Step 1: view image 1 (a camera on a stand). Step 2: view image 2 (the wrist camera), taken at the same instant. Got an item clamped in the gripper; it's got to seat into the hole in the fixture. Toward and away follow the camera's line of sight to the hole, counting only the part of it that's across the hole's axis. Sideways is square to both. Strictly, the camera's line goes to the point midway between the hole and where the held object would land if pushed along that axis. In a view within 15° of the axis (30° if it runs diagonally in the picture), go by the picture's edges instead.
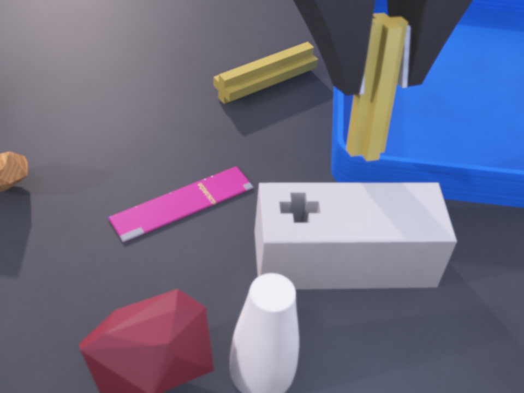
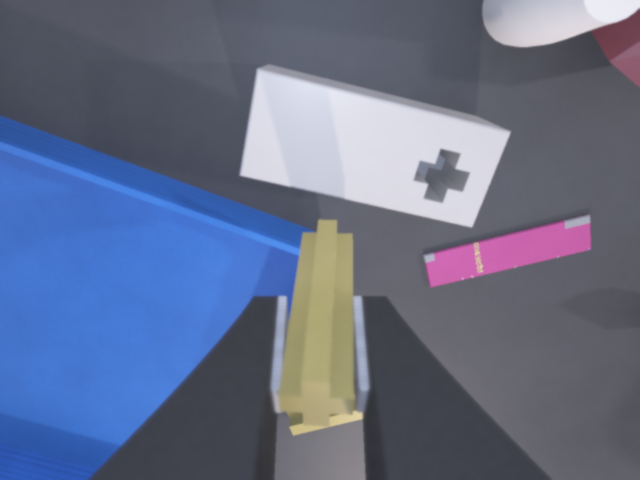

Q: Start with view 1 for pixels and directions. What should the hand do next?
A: Swing the item's back end 3 degrees right and 12 degrees to the near side, pivoting on its tip. Turn it 13 degrees clockwise, as seen from its back end. Shift the item 21 mm left and 32 mm to the near side. Then guide it straight in.
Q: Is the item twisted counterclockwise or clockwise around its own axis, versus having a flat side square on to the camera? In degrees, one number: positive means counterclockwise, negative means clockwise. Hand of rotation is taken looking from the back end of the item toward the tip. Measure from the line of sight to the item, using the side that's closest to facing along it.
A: +29
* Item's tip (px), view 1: (365, 151)
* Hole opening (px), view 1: (299, 207)
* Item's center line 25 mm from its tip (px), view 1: (373, 96)
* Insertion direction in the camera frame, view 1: [-0.07, 0.67, 0.74]
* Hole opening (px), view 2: (441, 176)
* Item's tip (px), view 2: (327, 240)
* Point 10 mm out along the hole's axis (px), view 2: (450, 186)
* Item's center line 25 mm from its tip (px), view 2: (323, 298)
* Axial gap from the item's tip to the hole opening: 6 mm
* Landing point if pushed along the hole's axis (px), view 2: (327, 232)
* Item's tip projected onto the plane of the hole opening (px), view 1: (362, 161)
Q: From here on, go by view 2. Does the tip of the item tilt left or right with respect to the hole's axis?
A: Right
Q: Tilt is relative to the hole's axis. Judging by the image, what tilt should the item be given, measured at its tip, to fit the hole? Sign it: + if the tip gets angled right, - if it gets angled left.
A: -8°
